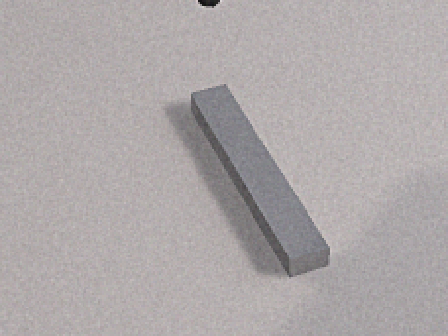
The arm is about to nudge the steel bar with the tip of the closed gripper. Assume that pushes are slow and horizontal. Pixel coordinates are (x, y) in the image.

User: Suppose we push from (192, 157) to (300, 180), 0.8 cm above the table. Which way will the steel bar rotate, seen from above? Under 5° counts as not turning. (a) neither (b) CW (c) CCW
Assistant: b
